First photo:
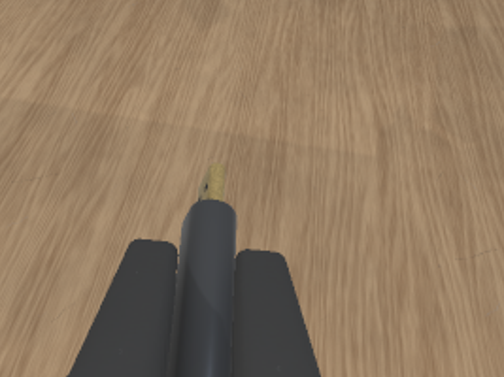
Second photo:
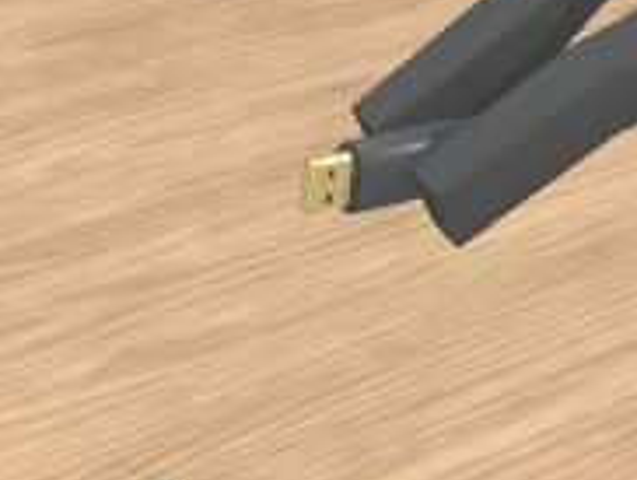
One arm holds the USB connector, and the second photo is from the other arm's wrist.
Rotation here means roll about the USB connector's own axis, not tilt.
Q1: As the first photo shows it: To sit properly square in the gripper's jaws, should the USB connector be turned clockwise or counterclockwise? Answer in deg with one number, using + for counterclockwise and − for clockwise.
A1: 15
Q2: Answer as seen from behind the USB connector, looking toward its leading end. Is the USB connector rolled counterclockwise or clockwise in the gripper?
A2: Clockwise
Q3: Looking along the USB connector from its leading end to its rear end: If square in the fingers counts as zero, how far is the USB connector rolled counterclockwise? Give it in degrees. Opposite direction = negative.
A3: 15
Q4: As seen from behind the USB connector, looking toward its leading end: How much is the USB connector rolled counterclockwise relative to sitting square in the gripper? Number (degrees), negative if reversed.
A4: -15
